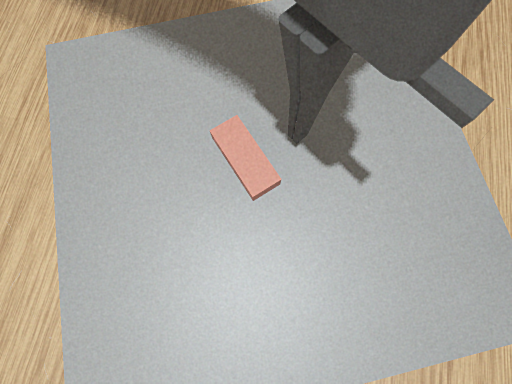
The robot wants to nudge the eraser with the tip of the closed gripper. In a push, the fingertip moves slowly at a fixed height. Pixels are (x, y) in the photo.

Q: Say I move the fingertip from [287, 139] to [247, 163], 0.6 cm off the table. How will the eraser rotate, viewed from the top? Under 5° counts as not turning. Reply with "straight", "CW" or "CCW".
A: CW
